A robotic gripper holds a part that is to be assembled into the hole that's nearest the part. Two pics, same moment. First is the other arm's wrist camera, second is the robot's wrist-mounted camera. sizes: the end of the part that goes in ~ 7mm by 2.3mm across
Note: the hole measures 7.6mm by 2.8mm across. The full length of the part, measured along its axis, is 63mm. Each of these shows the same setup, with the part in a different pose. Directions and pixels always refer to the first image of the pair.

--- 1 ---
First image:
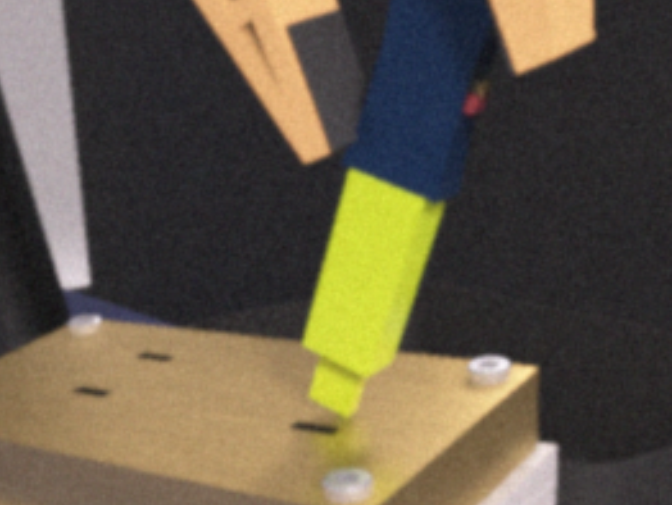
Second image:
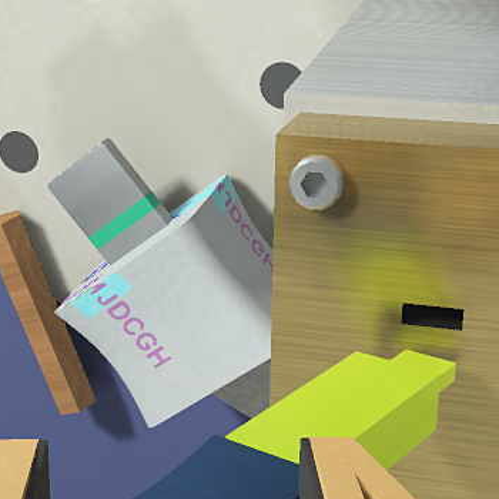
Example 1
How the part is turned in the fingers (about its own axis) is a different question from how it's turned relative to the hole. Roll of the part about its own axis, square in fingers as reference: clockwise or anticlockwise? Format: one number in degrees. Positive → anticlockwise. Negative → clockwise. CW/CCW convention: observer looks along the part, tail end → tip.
+1
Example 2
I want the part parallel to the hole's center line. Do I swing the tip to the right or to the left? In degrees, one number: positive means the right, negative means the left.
+18
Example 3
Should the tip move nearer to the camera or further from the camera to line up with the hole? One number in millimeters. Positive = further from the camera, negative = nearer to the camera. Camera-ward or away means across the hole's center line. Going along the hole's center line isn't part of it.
-5.1
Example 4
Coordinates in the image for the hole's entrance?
(314, 428)

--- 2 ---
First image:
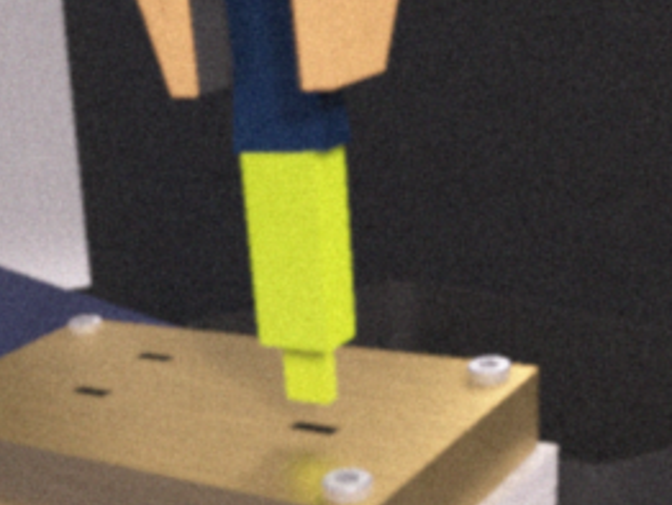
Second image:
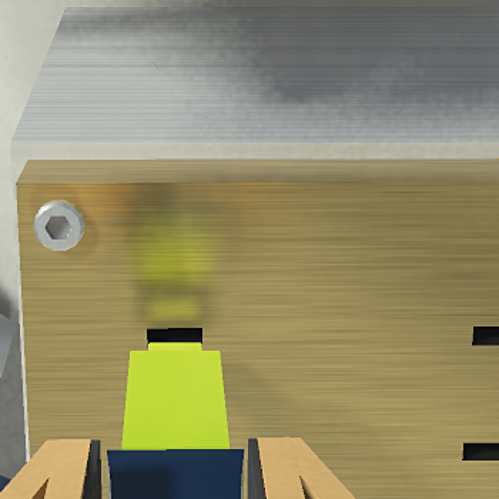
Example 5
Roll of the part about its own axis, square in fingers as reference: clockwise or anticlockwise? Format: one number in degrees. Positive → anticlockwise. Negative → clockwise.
0
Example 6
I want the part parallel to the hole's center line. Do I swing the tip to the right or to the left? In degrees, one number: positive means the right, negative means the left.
0
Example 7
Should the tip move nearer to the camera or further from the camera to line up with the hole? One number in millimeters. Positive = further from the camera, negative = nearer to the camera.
0.0
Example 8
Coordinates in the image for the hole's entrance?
(314, 428)

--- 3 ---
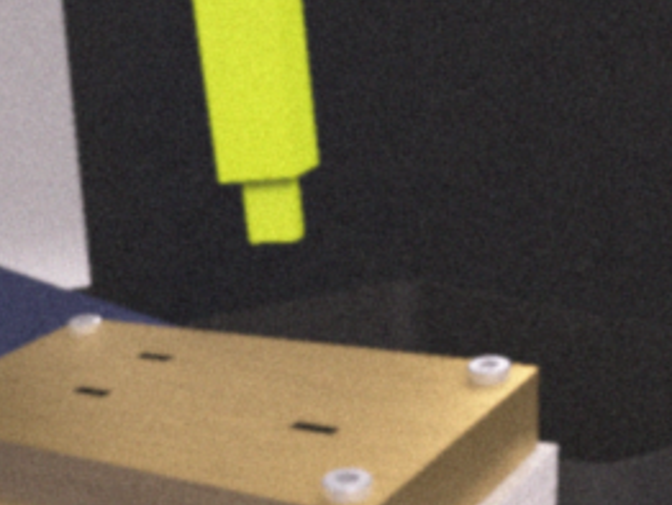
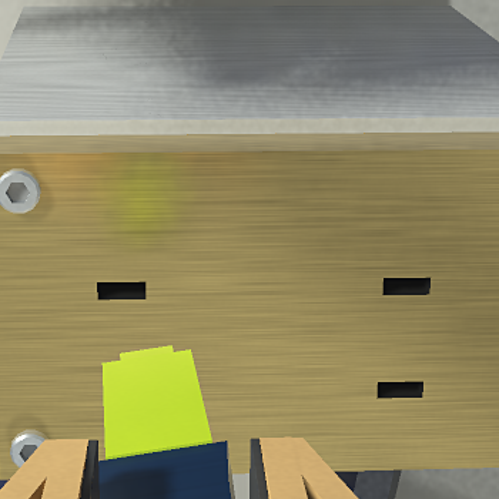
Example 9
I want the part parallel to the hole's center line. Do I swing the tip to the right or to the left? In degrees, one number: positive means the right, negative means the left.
-2
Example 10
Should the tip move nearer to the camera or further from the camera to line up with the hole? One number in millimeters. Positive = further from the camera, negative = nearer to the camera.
-1.9
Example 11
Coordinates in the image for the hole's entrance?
(314, 428)
